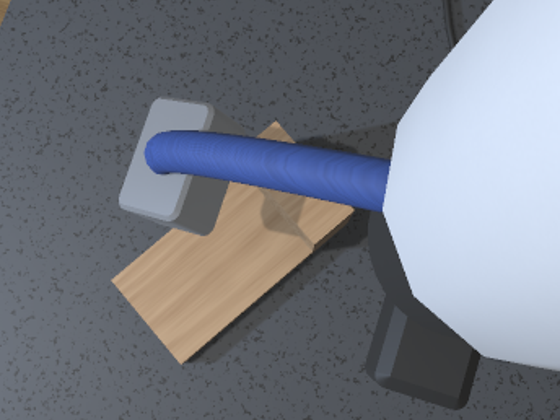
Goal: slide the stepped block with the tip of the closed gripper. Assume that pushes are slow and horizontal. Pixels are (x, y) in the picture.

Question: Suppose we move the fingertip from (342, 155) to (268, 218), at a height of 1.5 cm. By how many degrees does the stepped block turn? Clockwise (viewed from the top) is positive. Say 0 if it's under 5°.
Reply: 0
